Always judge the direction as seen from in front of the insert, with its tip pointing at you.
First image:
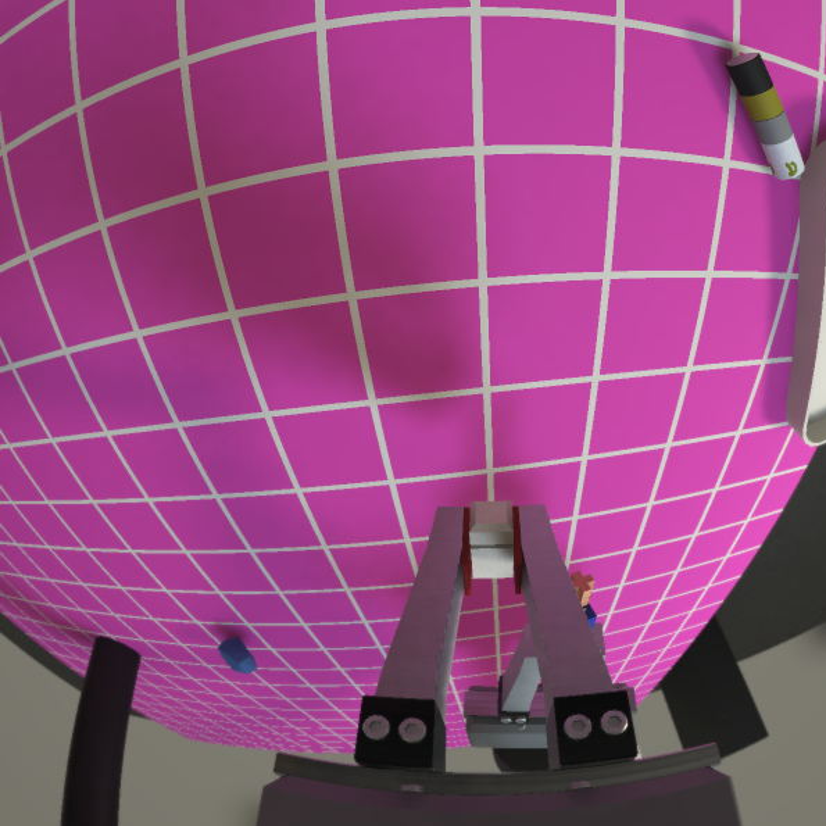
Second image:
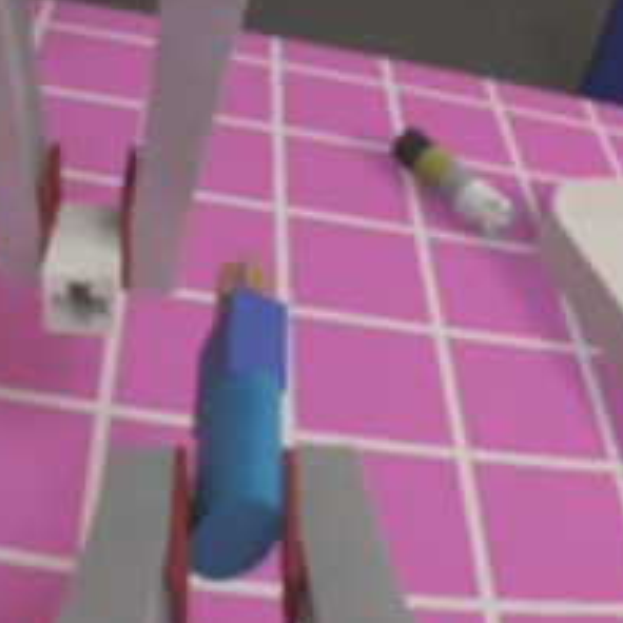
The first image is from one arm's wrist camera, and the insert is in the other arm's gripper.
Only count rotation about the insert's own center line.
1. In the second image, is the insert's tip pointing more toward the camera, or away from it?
Away

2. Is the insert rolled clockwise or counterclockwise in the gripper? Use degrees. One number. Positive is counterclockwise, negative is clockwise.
+23
